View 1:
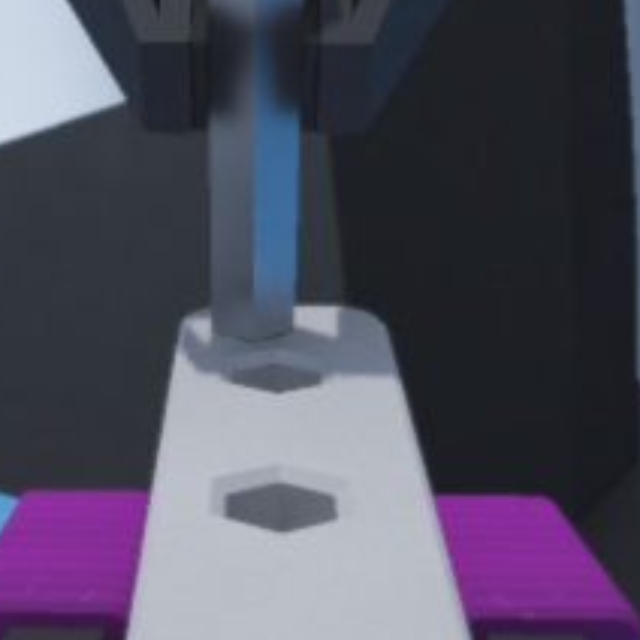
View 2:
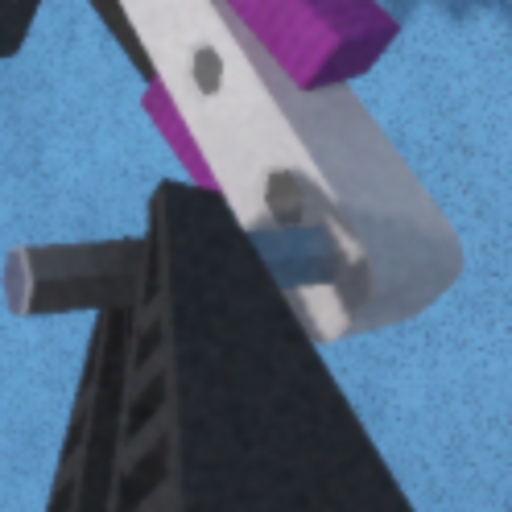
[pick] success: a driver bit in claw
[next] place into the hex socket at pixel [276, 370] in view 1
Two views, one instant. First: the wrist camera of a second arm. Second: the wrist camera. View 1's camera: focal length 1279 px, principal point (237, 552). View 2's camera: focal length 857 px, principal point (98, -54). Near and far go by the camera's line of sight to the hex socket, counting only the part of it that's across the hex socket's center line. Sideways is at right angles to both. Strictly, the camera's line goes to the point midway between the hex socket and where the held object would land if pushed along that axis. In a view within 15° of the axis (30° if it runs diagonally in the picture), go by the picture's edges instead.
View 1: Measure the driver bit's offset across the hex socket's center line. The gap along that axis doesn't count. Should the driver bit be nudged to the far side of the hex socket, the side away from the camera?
No

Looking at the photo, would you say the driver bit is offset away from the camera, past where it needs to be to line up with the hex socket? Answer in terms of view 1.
Yes

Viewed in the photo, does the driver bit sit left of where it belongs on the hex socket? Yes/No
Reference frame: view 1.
Yes

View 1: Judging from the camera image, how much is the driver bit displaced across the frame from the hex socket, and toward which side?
2.0 mm toward the left

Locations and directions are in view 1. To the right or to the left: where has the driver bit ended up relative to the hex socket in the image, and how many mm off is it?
To the left, 2.0 mm

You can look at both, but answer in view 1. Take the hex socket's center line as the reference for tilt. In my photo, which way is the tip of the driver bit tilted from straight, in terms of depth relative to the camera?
Away from the camera
